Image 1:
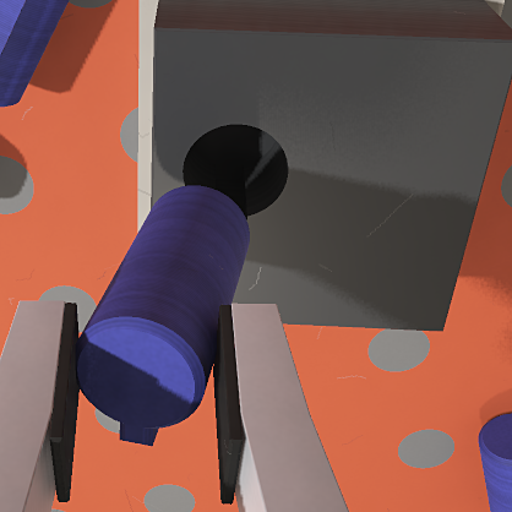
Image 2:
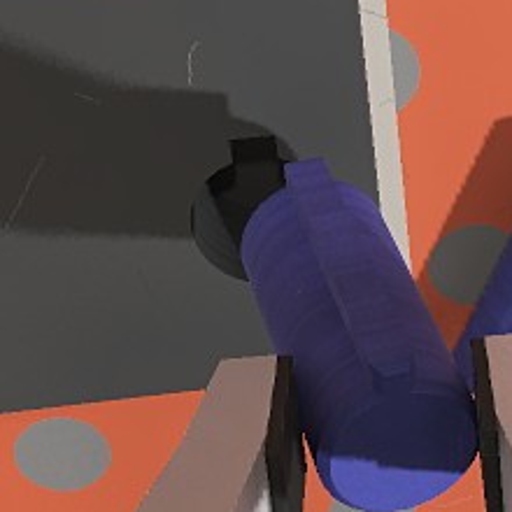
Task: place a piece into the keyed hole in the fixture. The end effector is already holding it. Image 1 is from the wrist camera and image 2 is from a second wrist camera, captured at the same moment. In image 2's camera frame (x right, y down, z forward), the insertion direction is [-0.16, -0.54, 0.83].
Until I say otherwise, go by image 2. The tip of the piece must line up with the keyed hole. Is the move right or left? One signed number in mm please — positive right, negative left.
-5.5
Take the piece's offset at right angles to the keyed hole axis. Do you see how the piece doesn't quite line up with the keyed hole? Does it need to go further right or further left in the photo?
It needs to go further left.
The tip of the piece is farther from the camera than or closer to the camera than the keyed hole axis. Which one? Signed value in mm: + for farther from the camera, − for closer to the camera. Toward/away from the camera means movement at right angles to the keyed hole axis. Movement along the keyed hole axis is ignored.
-4.8
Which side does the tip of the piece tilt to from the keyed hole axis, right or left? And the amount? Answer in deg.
left, 11°
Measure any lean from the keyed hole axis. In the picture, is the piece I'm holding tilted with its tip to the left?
Yes
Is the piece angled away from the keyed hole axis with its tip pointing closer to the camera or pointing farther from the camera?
closer
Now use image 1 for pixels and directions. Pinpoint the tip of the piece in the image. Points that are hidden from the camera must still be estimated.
(199, 230)
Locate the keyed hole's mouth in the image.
(235, 172)
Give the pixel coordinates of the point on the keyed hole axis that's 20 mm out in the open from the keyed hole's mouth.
(239, 234)
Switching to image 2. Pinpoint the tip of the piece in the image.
(311, 237)
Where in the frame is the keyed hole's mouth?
(264, 221)
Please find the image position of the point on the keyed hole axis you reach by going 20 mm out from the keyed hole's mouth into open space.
(265, 309)
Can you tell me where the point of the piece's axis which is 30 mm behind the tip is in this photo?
(378, 392)
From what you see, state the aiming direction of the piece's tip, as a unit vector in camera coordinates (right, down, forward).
[-0.35, -0.56, 0.75]
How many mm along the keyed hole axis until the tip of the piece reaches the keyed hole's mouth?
12.4 mm
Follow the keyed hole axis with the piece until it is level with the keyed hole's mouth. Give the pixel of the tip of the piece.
(308, 186)
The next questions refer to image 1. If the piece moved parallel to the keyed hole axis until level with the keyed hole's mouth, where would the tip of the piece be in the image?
(199, 193)
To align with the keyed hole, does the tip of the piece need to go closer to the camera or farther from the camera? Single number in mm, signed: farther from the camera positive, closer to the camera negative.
-3.8
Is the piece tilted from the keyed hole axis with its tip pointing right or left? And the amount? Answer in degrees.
right, 11°
